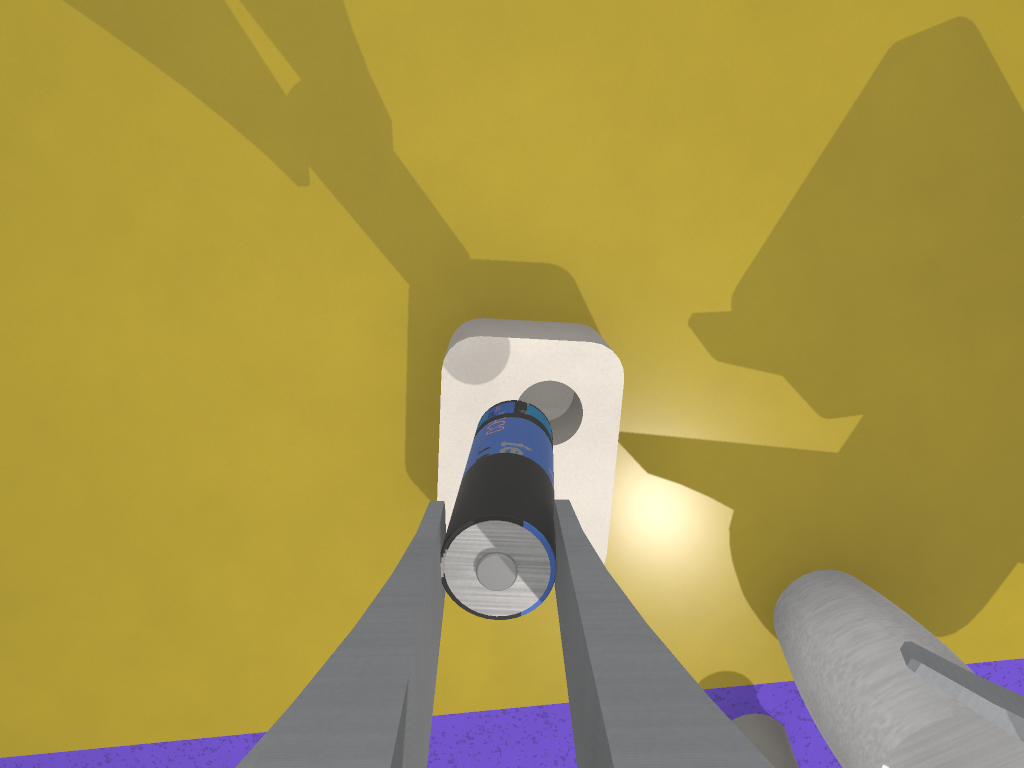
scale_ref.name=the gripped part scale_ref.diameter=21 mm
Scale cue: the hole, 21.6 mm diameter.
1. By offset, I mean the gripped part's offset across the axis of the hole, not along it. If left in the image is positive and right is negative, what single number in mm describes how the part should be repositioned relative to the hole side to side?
-11.1 mm

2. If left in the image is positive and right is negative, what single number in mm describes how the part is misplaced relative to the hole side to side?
+11.1 mm

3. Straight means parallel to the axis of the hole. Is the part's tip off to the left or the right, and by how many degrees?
The right, 4.1°

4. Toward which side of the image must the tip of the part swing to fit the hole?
Left

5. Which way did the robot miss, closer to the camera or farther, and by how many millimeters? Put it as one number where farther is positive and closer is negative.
-4.6 mm

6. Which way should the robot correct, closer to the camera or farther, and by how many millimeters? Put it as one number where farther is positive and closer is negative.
+4.6 mm

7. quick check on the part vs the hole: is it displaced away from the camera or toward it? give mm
toward the camera, 4.6 mm
